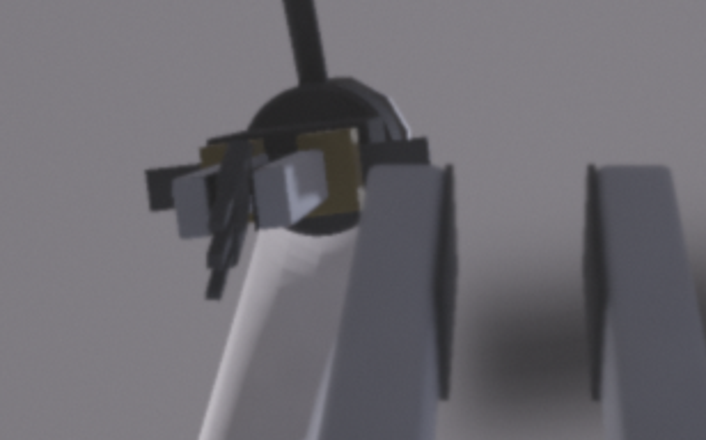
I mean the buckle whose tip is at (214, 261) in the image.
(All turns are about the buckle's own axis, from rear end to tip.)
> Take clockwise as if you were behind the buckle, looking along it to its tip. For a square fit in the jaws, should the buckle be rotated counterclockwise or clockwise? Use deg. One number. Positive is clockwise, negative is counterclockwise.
14
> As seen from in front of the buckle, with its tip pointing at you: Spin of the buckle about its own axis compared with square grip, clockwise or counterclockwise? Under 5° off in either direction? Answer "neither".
clockwise
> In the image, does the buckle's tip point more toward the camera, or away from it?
toward
